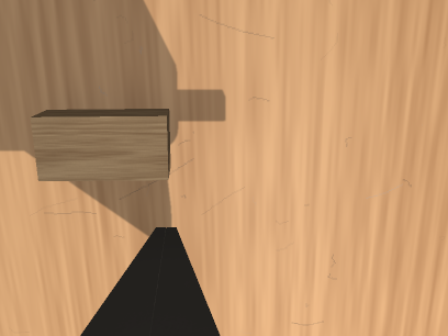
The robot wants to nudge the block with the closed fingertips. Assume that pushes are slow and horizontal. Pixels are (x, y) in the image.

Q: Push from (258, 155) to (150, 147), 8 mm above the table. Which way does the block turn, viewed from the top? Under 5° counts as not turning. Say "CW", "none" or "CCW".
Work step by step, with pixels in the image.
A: In the image, it goes mostly left.
The center of mass is at (105, 143).
The push's line passes through the center of mass.
Pushing left, through the center of mass, slides it with almost no turn.
Answer: none
